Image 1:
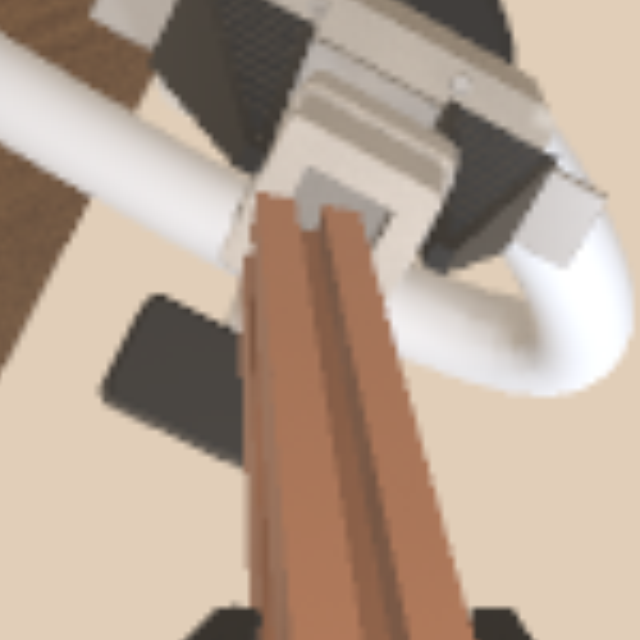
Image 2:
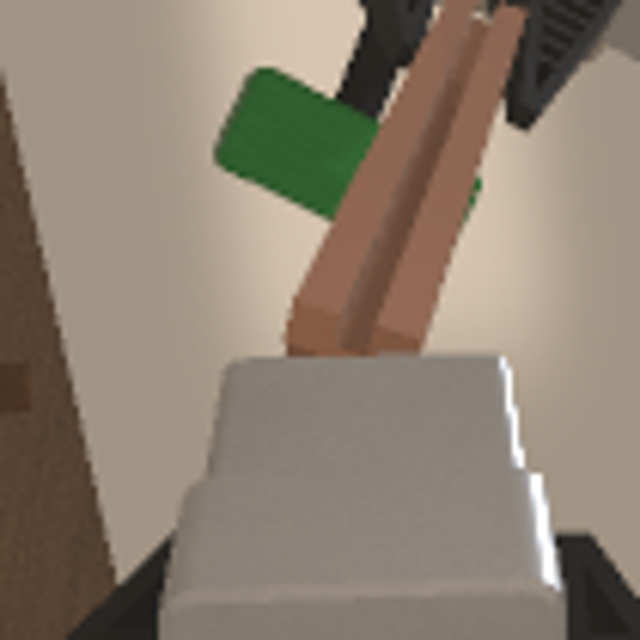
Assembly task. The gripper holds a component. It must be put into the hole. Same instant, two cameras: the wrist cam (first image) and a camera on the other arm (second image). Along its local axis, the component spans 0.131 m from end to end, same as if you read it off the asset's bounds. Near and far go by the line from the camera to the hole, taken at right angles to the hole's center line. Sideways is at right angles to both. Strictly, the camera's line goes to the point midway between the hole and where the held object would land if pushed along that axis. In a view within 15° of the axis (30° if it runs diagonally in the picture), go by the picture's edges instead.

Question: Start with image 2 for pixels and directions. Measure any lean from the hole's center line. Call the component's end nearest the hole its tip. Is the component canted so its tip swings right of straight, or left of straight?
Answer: Left

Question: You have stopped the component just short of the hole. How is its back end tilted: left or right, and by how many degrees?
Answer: Right, 10°

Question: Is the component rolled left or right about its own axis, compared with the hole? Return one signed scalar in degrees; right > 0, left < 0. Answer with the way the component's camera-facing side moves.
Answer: 15

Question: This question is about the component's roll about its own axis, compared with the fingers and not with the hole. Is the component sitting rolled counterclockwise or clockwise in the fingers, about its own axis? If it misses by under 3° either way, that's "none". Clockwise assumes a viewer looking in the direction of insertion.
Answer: Clockwise
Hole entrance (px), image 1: (330, 230)
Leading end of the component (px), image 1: (298, 250)
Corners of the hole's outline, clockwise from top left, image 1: (308, 164), (395, 212), (351, 292), (265, 247)
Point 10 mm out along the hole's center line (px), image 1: (323, 246)
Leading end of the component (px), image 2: (343, 376)
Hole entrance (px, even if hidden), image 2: (371, 473)
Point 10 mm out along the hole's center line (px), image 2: (371, 419)
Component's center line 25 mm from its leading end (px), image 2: (382, 279)
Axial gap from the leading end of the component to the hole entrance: 20.1 mm
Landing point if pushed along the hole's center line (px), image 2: (339, 479)
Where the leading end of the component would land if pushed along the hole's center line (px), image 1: (314, 216)

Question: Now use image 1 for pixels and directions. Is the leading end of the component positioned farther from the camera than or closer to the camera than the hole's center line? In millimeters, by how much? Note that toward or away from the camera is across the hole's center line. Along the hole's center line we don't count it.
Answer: 0.9 mm closer
